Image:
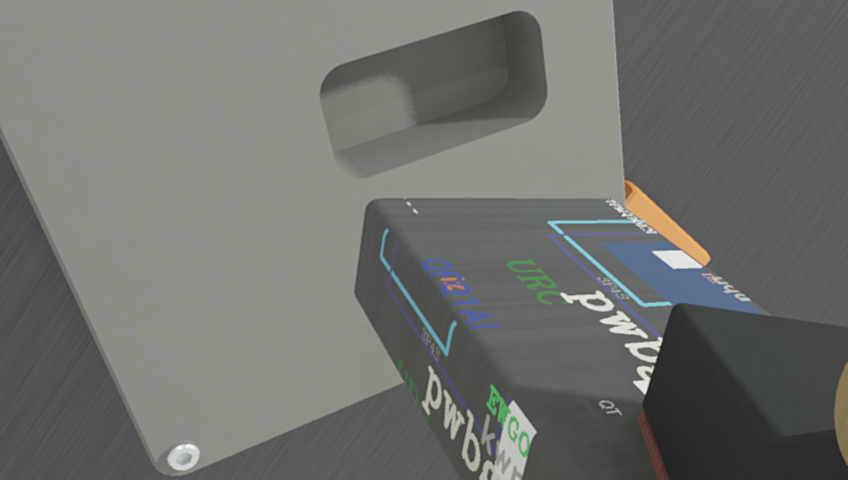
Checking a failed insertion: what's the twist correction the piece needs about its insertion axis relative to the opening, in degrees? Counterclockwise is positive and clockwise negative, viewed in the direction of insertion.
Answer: 20°
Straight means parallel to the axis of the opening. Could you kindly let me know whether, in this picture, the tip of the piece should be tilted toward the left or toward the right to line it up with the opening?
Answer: The tip should be tilted toward the left.
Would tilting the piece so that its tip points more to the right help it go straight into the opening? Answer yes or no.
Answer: no
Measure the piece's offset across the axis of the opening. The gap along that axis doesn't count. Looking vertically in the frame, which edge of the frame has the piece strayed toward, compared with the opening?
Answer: The bottom edge
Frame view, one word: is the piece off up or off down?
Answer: down
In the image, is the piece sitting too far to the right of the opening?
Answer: No
